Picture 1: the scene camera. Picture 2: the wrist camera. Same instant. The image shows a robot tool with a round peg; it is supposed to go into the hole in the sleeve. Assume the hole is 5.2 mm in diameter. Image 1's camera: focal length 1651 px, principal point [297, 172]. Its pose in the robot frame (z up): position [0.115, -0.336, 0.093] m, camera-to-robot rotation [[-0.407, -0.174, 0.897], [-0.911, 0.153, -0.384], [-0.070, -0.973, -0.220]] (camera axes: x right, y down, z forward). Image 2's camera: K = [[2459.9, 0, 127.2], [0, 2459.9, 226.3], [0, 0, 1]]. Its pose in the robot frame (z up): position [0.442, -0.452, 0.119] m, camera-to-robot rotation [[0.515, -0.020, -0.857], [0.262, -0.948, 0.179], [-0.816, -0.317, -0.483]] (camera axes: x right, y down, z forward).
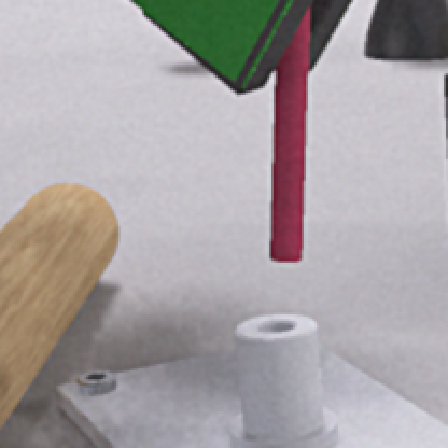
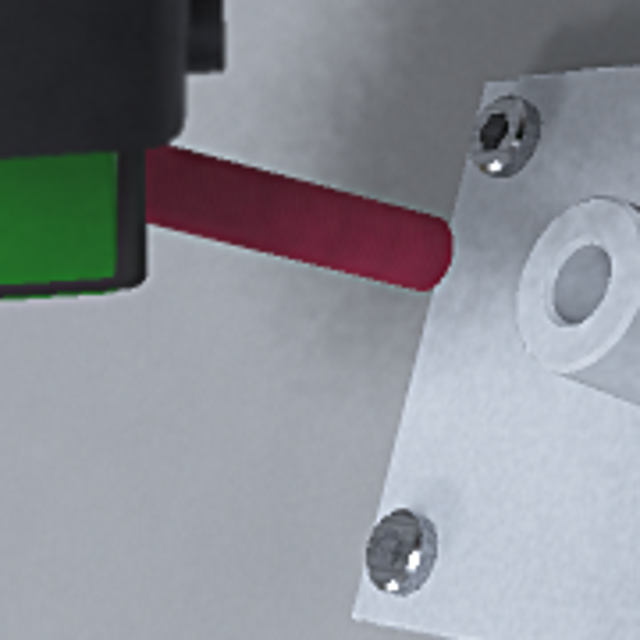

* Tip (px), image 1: [286, 259]
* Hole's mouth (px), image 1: [276, 326]
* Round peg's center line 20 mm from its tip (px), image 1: [290, 118]
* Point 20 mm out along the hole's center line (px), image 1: [265, 190]
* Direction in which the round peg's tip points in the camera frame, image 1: [-0.03, 0.99, 0.16]
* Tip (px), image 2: [430, 254]
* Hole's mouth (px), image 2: [576, 281]
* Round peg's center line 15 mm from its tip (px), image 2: [232, 203]
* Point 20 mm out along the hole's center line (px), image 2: [329, 177]
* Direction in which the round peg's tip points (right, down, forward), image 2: [0.83, 0.20, 0.51]
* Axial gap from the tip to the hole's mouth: 10.0 mm
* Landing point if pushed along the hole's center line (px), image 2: [550, 303]
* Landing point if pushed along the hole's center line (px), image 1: [291, 327]

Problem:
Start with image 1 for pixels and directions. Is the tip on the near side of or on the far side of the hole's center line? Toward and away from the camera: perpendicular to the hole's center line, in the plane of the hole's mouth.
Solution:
Near side

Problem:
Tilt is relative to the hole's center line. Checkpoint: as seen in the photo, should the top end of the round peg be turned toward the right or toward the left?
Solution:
left

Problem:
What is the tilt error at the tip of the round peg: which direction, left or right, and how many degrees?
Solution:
Left, 5.8°

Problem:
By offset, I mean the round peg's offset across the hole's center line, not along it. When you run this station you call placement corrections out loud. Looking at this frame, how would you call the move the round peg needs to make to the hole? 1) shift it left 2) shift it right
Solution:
1

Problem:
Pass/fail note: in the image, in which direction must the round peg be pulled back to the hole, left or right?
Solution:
Left

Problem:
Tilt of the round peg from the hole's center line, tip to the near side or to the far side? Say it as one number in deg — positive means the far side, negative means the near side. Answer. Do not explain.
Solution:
-3.4

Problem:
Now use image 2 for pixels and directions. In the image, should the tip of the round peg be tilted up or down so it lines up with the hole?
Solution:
down

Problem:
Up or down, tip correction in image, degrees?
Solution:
Down 6.2°
